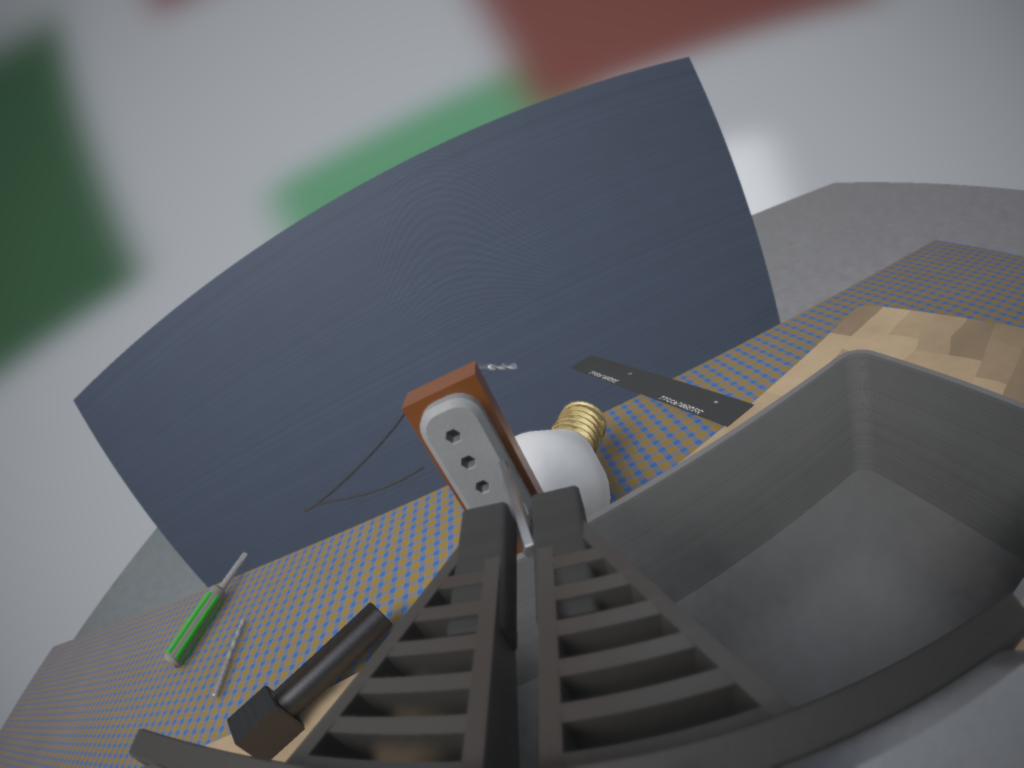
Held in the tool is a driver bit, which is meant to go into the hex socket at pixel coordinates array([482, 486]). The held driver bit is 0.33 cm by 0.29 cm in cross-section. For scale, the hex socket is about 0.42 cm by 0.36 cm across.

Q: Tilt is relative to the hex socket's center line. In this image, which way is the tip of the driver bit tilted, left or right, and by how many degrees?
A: Left, 5 degrees
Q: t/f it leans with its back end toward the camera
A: true
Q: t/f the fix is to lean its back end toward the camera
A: false
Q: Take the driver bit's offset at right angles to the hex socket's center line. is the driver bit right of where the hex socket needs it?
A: yes
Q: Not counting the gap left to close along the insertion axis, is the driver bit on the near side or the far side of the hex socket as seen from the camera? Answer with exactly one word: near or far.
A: near
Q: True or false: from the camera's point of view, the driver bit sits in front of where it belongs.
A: True
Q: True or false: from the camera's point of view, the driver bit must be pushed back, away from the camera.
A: True
